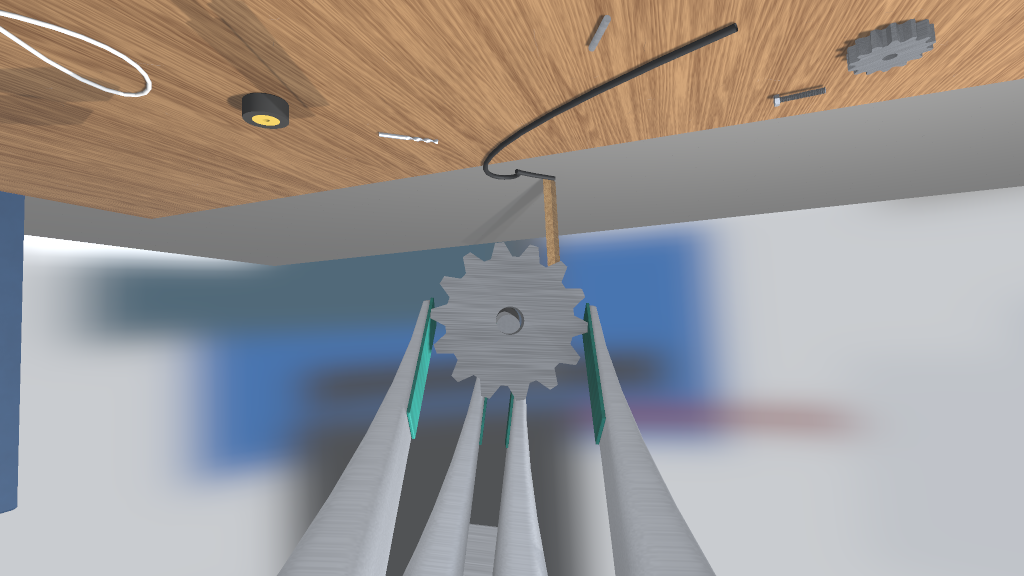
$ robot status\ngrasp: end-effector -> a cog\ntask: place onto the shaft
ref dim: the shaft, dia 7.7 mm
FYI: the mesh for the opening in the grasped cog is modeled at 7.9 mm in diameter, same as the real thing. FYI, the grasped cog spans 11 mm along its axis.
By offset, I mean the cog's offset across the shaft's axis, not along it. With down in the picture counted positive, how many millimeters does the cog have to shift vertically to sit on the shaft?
2.3 mm

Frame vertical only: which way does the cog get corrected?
Toward the bottom

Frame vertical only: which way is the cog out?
Toward the top
